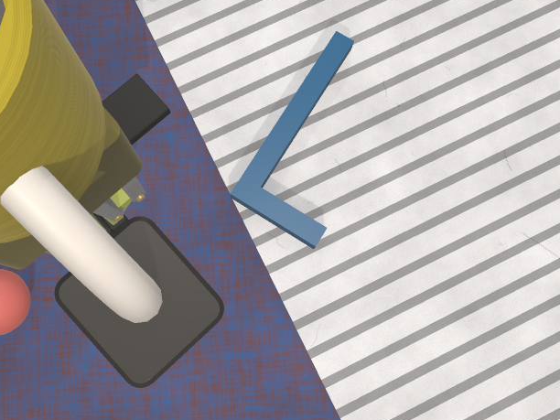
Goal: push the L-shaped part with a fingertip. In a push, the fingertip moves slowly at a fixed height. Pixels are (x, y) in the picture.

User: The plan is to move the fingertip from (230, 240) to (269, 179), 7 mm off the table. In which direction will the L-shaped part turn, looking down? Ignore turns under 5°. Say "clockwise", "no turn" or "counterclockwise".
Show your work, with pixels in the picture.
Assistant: In the picture, it goes mostly up.
The center of mass is at (291, 144).
The push's line passes through the center of mass.
Pushing up, through the center of mass, slides it with almost no turn.
Answer: no turn
